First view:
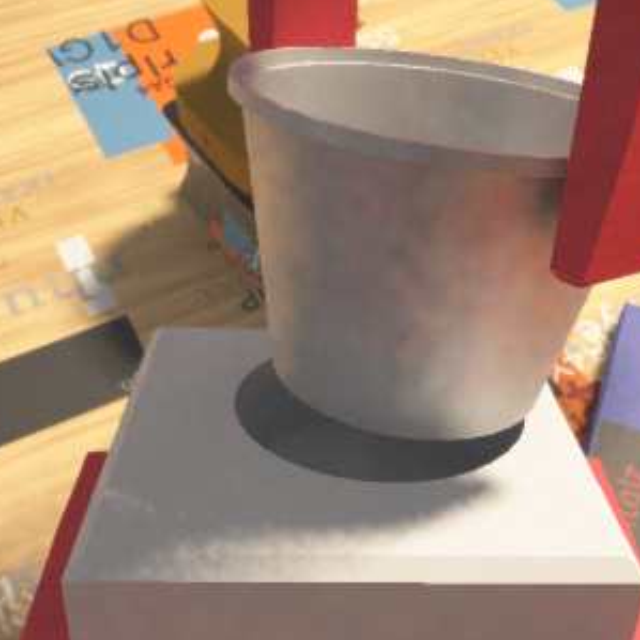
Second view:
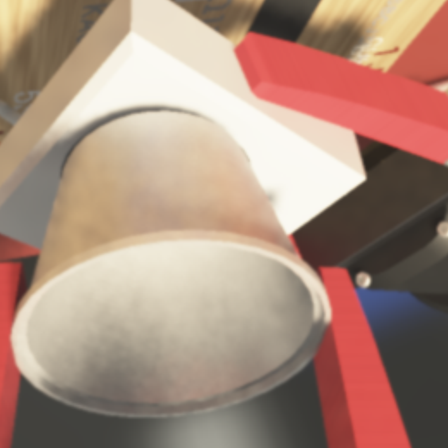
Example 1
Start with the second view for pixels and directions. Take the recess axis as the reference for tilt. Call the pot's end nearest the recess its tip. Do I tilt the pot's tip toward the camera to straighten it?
Yes.

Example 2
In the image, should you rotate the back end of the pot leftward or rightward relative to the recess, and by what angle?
Leftward, 4°

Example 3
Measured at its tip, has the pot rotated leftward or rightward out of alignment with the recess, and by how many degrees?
Leftward, 4°

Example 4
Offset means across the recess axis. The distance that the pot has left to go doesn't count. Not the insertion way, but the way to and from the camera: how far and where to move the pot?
5.1 mm farther from the camera

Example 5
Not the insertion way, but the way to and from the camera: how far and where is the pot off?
5.1 mm too close to the camera

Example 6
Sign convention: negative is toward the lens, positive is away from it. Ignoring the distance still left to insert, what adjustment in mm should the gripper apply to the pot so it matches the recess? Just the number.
5.1
